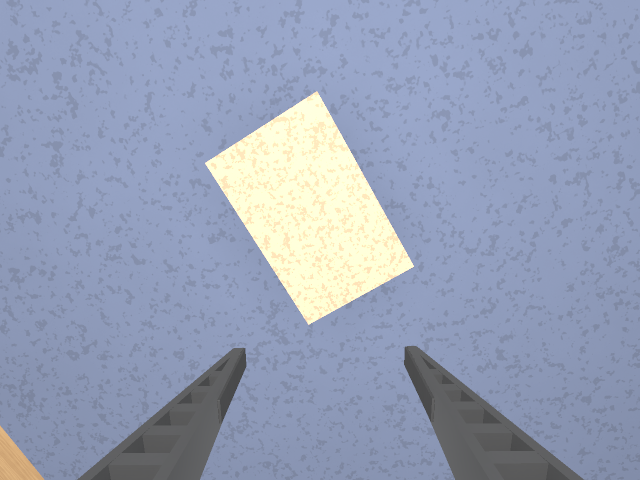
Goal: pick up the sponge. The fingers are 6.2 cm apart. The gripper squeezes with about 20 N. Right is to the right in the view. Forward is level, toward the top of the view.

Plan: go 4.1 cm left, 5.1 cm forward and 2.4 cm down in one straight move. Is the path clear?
Yes.
